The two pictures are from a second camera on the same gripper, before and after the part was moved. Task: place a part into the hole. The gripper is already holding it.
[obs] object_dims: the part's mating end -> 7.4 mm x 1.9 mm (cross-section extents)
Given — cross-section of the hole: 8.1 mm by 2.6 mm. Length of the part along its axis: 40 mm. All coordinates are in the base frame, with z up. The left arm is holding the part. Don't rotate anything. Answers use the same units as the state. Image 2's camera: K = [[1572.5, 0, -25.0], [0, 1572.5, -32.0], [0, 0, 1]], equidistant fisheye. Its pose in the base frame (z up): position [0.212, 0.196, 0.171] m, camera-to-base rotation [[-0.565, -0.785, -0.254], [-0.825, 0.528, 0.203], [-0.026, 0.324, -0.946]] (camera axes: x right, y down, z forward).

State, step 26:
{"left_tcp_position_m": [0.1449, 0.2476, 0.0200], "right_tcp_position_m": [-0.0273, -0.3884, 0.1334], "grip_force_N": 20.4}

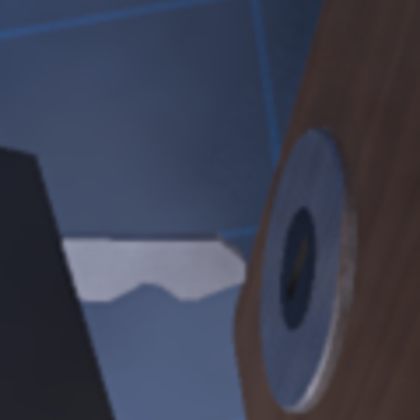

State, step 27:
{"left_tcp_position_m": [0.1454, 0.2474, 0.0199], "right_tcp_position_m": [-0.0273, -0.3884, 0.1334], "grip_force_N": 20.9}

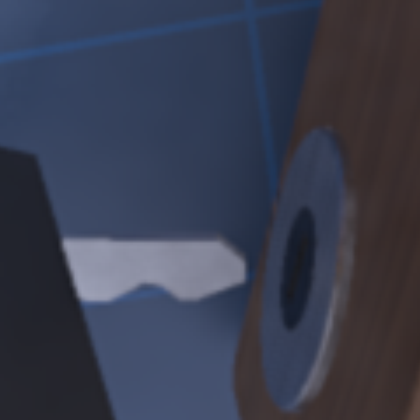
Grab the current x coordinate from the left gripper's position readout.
0.1454 m
